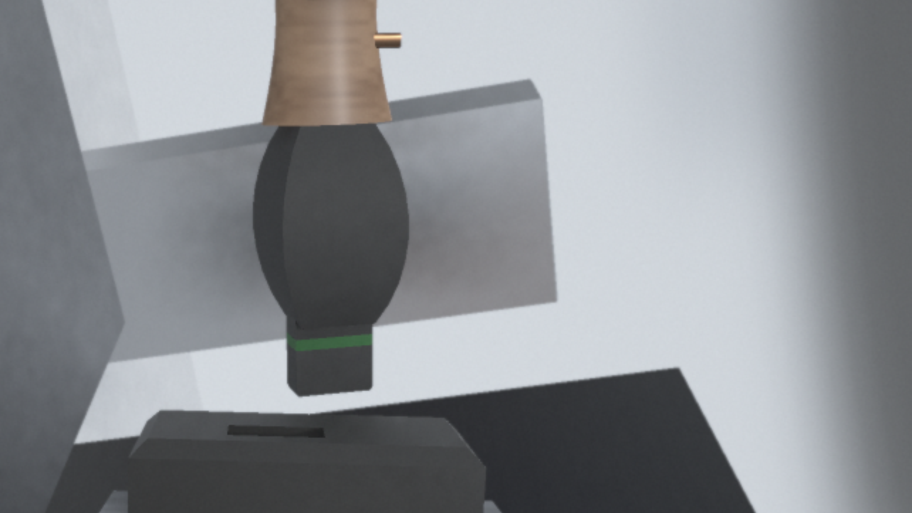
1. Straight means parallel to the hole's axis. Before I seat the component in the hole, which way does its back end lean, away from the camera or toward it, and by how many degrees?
Toward the camera, by 7 degrees.
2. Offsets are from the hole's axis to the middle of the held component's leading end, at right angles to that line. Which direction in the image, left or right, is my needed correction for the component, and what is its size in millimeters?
Left, 6.9 mm
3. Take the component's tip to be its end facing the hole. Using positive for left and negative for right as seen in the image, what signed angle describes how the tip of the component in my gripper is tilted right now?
-3°
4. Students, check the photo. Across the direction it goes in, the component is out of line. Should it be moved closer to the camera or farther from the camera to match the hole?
Closer
